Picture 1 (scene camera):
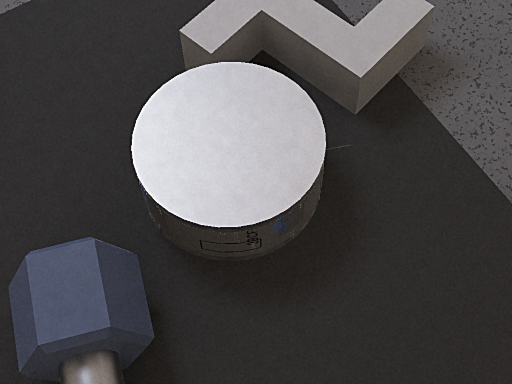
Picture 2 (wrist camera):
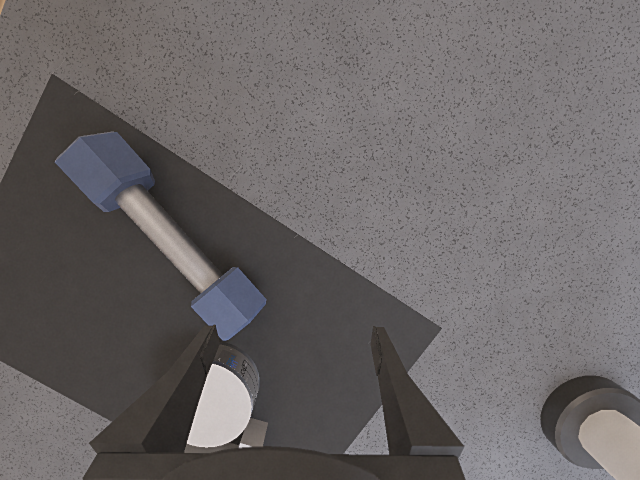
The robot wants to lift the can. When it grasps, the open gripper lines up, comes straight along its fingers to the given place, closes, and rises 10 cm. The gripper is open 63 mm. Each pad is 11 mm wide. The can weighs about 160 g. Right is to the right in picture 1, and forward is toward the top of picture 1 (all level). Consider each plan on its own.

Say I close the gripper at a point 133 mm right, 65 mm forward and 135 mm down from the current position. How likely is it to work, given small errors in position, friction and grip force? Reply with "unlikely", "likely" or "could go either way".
unlikely

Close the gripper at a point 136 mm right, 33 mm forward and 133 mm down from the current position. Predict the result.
A finger hits the can on the way in.
